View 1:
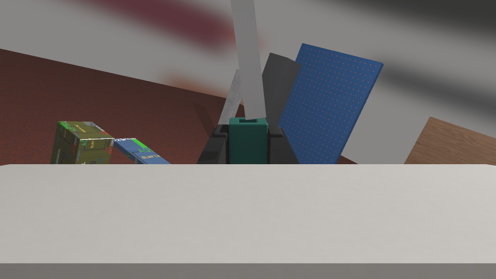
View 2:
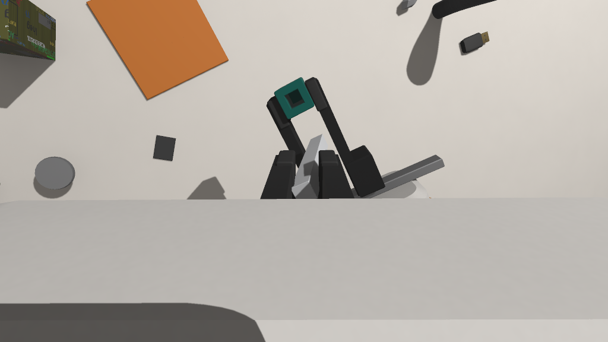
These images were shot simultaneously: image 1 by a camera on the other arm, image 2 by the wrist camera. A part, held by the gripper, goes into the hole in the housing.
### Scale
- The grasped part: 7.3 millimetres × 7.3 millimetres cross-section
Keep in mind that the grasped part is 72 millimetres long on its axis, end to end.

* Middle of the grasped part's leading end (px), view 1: [255, 117]
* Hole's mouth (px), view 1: [247, 120]
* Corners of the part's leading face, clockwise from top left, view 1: [245, 116], [264, 114], [266, 117], [245, 120]
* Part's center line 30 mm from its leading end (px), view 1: [245, 29]
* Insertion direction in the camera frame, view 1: [0.00, 0.97, 0.26]
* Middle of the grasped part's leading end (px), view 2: [319, 142]
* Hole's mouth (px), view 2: [294, 99]
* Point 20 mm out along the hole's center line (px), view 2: [292, 102]
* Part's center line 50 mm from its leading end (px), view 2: [310, 172]
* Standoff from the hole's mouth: 6 mm
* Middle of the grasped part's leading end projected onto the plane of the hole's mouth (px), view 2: [318, 139]
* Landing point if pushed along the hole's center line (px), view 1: [255, 134]

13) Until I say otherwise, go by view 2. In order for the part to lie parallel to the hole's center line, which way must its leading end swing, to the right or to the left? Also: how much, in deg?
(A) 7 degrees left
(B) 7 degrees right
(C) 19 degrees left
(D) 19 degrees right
A

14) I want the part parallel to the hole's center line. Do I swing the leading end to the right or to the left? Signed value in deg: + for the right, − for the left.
-7

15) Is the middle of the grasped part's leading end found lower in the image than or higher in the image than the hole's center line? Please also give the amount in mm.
Lower, 23 mm

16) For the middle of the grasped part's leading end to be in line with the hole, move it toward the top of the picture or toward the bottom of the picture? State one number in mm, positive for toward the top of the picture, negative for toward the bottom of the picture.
23

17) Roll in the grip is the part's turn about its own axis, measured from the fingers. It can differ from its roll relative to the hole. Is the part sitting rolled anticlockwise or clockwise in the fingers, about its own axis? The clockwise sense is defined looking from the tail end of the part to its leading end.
Anticlockwise

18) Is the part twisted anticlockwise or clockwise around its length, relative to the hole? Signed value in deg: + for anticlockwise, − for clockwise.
0

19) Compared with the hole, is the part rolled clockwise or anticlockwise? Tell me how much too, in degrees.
0 degrees

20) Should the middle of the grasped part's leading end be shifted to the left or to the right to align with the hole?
Left

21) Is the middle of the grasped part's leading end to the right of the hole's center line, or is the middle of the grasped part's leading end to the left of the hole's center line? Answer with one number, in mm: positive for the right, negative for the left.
14

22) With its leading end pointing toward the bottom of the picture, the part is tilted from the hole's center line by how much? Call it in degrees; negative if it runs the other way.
-2

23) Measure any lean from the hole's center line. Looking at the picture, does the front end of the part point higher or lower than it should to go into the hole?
higher

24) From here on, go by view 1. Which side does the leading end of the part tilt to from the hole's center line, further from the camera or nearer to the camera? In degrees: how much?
0 degrees

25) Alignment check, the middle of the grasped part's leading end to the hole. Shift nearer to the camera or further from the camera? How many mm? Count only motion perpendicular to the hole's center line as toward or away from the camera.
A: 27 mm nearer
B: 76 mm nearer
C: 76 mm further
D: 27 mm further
D

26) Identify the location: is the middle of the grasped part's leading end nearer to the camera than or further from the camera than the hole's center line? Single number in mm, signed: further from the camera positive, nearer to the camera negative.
-27
